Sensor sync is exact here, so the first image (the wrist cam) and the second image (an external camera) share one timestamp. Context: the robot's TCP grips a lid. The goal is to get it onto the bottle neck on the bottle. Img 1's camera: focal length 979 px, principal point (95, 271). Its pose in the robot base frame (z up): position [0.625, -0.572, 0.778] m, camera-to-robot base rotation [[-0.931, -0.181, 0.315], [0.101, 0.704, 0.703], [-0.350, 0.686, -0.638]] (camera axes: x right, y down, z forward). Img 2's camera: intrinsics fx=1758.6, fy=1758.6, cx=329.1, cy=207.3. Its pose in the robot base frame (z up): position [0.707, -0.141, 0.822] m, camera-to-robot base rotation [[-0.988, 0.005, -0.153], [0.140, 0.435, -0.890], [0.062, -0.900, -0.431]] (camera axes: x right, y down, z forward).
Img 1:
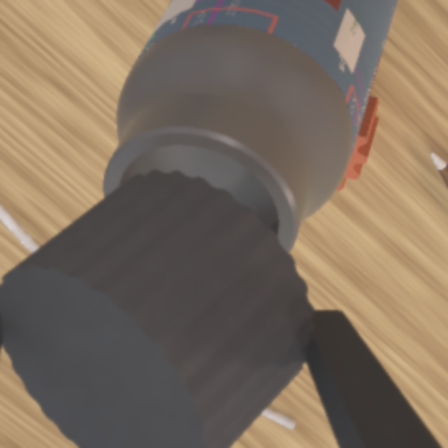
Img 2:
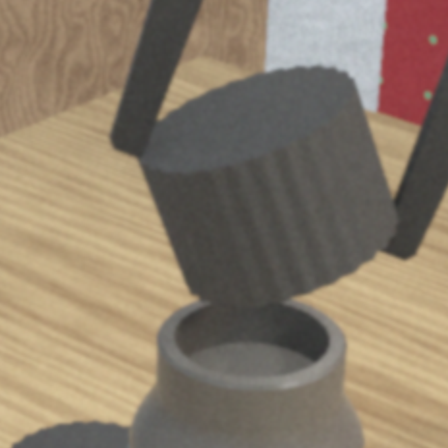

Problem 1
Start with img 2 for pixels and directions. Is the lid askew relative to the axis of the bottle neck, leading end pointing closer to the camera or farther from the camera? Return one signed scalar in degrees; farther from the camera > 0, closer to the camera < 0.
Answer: 0

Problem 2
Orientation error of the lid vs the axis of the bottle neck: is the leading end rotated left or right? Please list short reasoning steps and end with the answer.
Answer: Leading end at (291, 247)
20 mm back along its center line: (260, 159)
If it were straight, that would be at (296, 155)
The difference has a component of 36.3 px left
At about 5.16 px/mm, that's 36.3 / 5.16 = 7.0 mm
Its back end leans asin(7.0 / 20) = 20° that way, so its leading end points right
Final answer: right

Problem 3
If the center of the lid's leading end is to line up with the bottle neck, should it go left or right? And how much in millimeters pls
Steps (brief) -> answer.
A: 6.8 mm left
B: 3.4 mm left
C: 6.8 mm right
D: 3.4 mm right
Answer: Leading end at (291, 247), bottle neck at (252, 336)
Gap along the axis ≈ 19.1 mm
Pushed straight on, it lands at (286, 331)
Its miss has a component of 33.6 px right
Scale that way ≈ 4.94 px/mm
Offset = 33.6 / 4.94 = 6.8 mm
Final answer: A

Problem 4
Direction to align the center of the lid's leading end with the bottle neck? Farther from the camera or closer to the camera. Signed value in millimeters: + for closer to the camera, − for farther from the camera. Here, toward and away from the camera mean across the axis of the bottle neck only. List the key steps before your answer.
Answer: Img 2: leading end at (291, 247), bottle neck at (252, 336)
Img 1: leading end at (204, 281), bottle neck at (196, 212)
Let g be the gap along the axis, d the offset away from img 2's camera, and s the offset to the right in img 2
s ≈ 6.8 mm
In img 2 it looks 18.0 mm out along the axis: 0.87 g + 0.5 d - 0.01 s = 18.0
In img 1 it looks 10.5 mm out along the axis: 0.7 g - 0.7 d - 0.14 s = 10.5
Solving: g = 19.2 mm, d = 2.8 mm
Final answer: 2.8
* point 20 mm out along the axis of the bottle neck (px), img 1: (164, 285)
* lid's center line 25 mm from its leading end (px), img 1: (111, 366)
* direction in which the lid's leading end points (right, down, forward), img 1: [0.66, -0.54, 0.52]
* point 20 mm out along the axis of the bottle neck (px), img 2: (256, 248)
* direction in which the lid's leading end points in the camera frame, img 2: [0.29, 0.86, 0.41]
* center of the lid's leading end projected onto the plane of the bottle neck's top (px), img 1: (233, 210)

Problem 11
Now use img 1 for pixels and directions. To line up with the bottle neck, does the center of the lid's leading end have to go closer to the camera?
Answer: no
